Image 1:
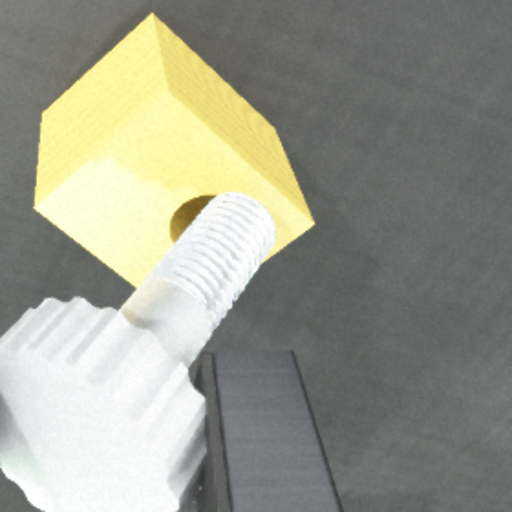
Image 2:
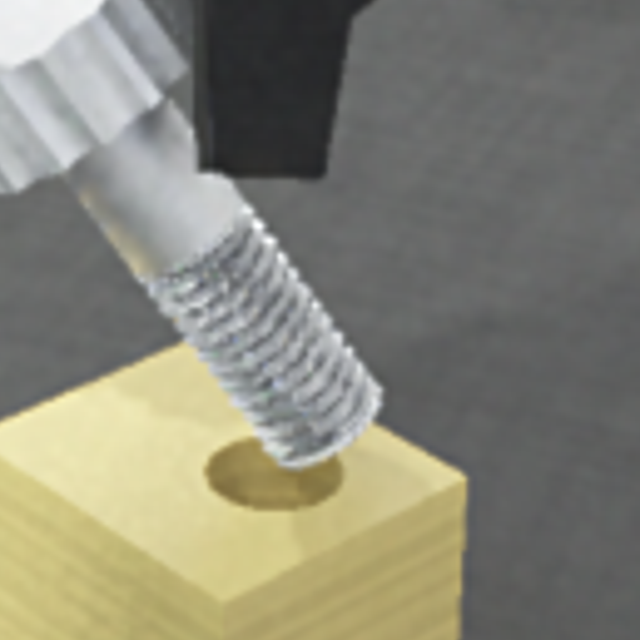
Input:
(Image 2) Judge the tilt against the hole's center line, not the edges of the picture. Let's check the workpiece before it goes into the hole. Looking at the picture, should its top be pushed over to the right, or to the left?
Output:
Right
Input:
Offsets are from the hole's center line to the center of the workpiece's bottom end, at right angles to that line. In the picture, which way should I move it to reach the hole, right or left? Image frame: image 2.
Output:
left
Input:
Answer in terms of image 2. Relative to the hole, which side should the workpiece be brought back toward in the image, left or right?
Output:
Left
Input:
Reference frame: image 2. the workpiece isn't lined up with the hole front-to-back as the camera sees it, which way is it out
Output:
back, away from the camera
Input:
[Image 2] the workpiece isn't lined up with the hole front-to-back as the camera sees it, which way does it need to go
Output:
forward, toward the camera
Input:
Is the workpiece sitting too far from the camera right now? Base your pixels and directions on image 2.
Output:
Yes
